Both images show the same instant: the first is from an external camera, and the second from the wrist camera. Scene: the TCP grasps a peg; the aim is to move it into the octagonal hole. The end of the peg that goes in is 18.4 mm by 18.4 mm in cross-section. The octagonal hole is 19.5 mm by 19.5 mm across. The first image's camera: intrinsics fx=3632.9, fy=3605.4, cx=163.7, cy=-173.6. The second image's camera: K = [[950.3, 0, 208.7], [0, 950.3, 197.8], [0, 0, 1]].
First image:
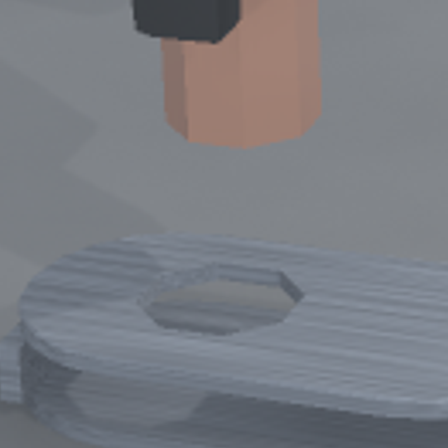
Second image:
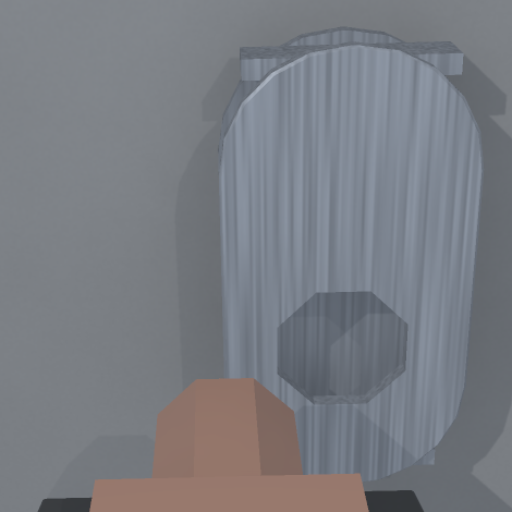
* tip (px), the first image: (243, 117)
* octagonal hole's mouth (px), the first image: (220, 298)
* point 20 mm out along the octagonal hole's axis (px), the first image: (212, 150)
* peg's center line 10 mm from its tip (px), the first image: (240, 45)
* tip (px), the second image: (226, 436)
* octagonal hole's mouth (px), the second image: (342, 349)
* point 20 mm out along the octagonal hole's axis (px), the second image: (361, 428)
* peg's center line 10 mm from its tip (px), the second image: (227, 484)
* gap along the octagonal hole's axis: 17 mm
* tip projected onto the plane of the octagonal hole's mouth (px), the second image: (224, 370)
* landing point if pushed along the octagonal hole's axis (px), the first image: (249, 237)
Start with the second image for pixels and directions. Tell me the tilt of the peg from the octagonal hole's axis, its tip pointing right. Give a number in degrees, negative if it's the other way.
0
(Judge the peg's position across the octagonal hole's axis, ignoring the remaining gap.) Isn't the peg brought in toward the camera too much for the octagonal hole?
No
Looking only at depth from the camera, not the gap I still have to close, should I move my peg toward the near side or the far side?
Toward the near side.
